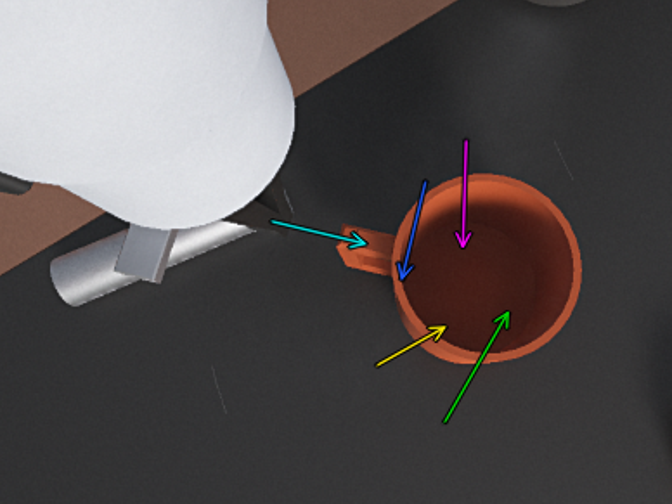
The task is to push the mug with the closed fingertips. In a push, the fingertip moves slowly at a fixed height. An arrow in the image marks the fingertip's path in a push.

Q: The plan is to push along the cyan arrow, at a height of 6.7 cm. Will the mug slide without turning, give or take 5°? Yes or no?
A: Yes
